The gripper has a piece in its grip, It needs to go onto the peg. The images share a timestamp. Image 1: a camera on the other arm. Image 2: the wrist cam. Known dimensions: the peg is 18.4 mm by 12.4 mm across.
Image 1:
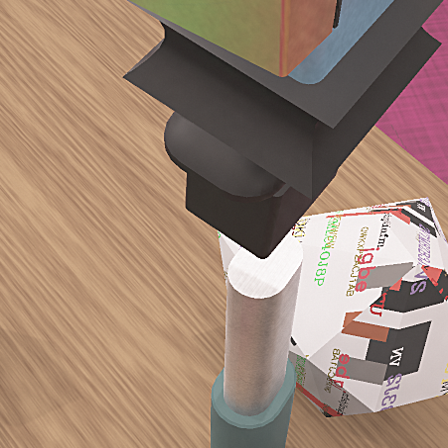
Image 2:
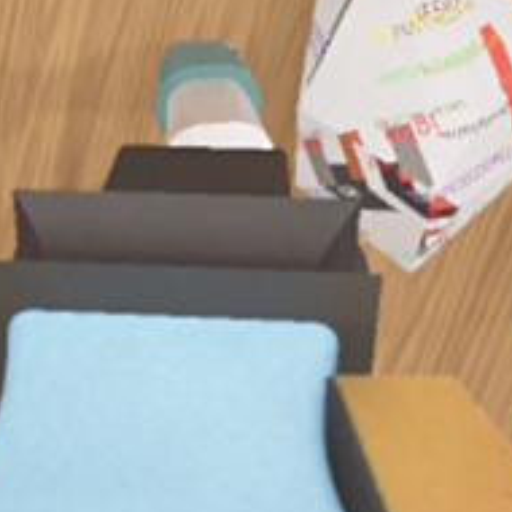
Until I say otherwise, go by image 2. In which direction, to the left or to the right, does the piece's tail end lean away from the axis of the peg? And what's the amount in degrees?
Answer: Left, 5°
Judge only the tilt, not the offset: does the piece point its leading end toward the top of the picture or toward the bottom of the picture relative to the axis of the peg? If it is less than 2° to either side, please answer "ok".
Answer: Up
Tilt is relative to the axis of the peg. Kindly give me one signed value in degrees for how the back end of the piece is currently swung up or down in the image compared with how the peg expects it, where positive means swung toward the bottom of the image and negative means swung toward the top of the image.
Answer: +7°
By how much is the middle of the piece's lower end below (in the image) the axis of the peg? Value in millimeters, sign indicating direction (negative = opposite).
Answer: 0.1
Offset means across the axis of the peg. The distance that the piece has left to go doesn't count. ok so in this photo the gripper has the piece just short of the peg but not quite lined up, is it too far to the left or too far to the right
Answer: too far to the left
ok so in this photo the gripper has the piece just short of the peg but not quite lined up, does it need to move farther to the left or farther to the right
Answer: farther to the right
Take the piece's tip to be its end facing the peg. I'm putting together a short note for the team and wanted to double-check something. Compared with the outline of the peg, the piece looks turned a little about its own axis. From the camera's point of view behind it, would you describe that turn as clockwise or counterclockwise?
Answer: Clockwise
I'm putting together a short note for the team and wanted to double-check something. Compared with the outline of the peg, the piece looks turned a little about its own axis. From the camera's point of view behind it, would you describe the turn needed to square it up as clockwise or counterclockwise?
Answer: Counterclockwise
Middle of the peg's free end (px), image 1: [265, 262]
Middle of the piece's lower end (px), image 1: [261, 189]
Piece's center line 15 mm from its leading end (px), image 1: [271, 140]
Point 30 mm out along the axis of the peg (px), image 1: [275, 163]
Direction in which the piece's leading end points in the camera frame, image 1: [-0.08, 0.47, 0.88]
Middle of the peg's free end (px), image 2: [219, 160]
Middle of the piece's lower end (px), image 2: [201, 203]
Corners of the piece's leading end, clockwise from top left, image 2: [117, 143], [288, 147], [281, 261], [121, 255]
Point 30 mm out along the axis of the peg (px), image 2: [230, 210]
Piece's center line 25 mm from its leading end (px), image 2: [189, 288]
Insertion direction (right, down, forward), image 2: [0.01, -0.31, 0.95]
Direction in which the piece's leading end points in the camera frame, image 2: [0.09, -0.42, 0.90]
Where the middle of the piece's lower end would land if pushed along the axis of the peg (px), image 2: [196, 160]
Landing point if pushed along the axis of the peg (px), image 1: [255, 275]
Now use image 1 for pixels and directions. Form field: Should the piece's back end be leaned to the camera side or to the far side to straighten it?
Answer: The back end should be leaned 8° to the far side.
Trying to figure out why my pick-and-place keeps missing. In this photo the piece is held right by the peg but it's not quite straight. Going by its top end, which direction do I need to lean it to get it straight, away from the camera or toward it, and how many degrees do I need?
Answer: Away from the camera, 8°
